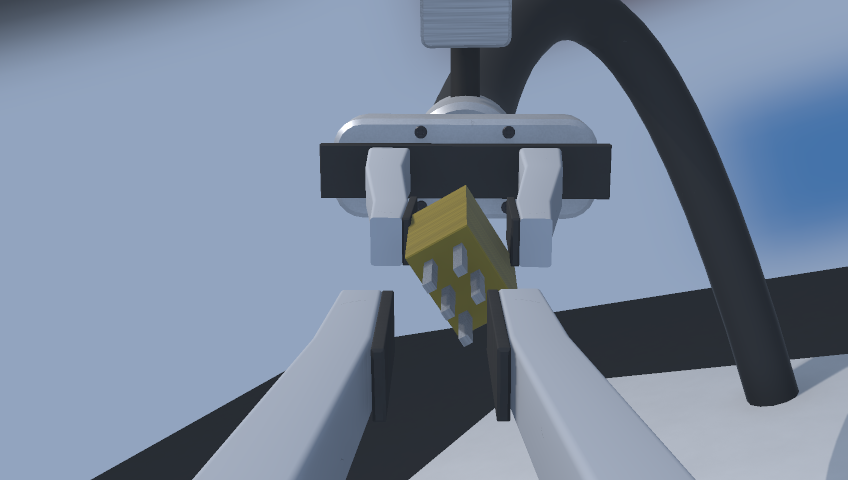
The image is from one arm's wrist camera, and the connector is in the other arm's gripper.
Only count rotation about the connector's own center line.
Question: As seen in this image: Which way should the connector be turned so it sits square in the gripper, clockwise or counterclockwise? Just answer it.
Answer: clockwise

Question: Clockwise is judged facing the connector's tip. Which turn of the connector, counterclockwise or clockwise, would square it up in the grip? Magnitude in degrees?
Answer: clockwise, 30.9°

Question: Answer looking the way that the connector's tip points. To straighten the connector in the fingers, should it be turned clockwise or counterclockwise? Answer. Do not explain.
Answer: counterclockwise
